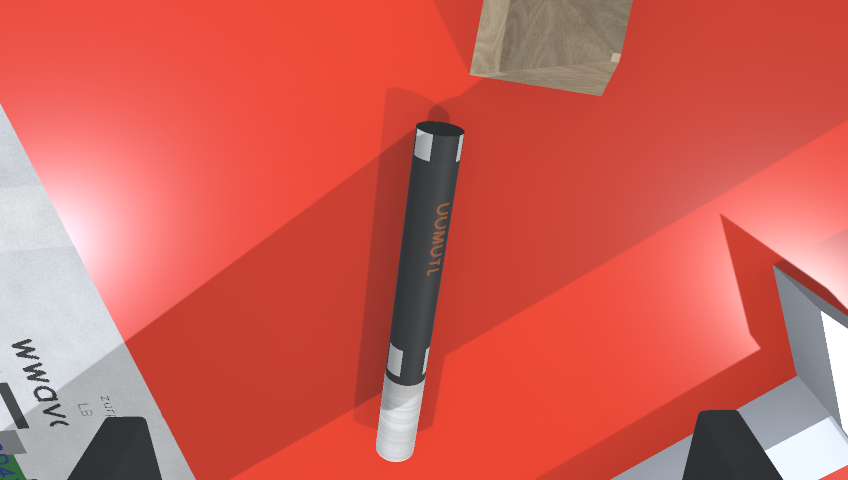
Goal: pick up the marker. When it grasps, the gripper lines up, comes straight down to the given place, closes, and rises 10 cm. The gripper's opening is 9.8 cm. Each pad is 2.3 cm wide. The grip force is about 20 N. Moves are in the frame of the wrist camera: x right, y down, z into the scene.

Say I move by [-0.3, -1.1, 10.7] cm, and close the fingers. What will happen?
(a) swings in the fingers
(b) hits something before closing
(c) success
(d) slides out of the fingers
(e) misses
e
